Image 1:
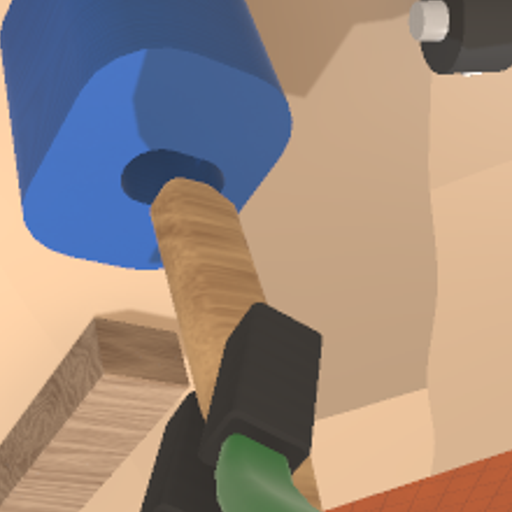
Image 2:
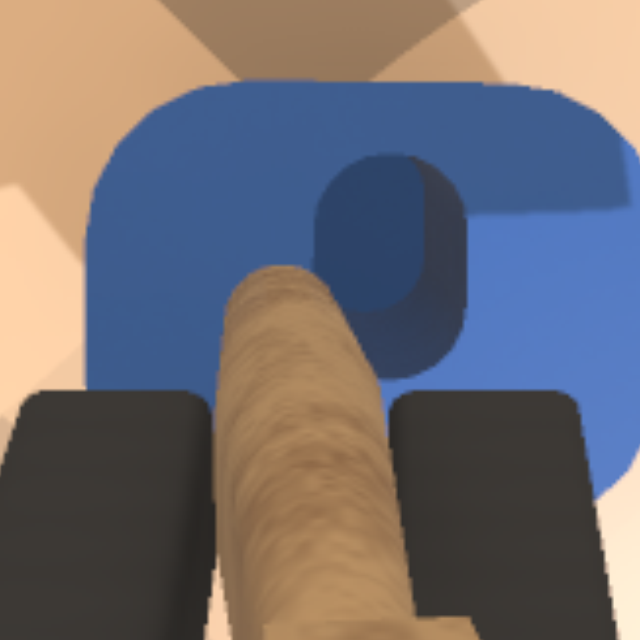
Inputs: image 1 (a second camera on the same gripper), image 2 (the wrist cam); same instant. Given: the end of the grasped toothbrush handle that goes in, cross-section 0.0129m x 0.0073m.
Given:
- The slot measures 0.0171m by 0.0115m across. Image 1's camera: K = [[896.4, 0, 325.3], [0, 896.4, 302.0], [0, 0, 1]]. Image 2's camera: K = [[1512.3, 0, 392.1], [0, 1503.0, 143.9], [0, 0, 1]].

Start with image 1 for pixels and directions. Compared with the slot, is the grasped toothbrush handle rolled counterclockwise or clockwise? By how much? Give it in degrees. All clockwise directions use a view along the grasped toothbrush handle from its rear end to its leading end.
counterclockwise, 1 deg
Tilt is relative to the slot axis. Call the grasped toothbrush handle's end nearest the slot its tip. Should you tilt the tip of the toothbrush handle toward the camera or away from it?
away
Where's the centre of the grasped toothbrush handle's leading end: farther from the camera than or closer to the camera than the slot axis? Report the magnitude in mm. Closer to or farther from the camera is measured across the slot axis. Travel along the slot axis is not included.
closer, 9.1 mm
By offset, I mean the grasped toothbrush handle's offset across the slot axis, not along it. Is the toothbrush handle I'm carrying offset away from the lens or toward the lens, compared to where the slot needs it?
It's offset toward the lens.
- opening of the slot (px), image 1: [173, 181]
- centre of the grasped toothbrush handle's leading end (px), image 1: [188, 191]
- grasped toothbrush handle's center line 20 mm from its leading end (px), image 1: [220, 302]
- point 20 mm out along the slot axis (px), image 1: [200, 276]
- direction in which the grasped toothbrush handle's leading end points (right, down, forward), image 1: [-0.29, -0.78, 0.55]
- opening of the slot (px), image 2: [390, 267]
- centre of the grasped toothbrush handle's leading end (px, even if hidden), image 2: [280, 355]
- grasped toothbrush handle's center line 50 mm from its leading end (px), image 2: [315, 577]
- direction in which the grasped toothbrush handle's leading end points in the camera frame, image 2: [-0.10, -0.01, 1.00]
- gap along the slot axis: 11.9 mm
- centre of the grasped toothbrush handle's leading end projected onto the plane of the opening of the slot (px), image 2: [280, 327]
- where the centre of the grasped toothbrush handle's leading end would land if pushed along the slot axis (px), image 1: [172, 136]
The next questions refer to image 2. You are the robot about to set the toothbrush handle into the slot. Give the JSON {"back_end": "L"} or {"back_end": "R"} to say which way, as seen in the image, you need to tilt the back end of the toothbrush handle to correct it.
{"back_end": "L"}
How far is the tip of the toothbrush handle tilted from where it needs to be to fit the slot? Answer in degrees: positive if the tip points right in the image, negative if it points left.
-2°
